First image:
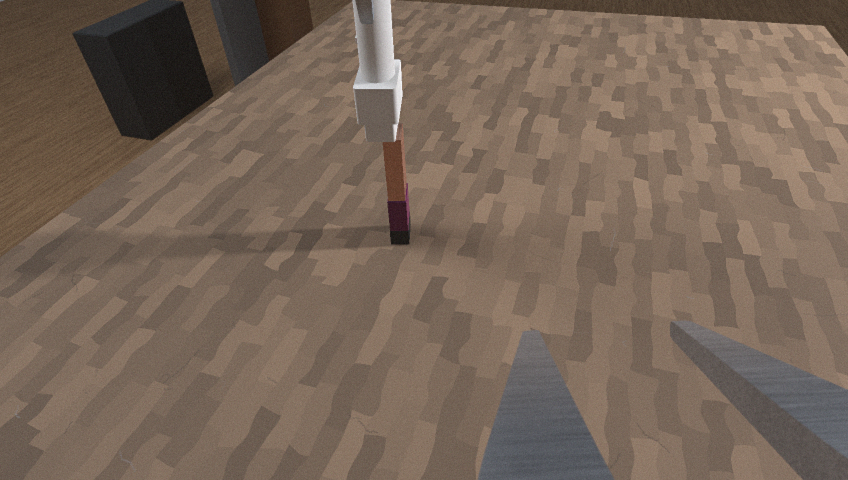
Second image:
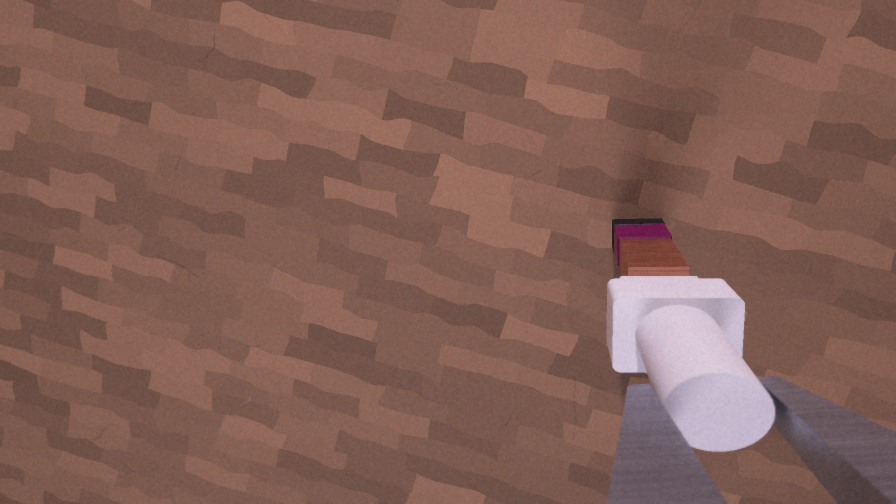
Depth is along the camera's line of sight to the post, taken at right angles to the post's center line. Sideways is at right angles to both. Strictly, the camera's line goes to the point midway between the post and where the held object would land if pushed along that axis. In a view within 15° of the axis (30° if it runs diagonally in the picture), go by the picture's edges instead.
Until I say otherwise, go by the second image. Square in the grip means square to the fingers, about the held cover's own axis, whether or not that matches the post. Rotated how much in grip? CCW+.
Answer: -3°
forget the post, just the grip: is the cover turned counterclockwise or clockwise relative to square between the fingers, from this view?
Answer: clockwise
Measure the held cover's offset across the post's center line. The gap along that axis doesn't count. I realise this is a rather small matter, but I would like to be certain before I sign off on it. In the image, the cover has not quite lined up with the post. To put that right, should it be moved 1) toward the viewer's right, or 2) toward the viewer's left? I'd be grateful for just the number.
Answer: 1
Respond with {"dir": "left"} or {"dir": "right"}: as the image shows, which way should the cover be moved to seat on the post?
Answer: {"dir": "right"}
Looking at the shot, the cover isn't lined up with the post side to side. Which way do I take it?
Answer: Right
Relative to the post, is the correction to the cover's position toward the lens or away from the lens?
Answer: Toward the lens
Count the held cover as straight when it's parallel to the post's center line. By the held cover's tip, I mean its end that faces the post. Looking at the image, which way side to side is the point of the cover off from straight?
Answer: Left
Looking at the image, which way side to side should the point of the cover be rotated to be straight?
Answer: Right
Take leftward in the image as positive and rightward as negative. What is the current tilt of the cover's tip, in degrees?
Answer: 2°
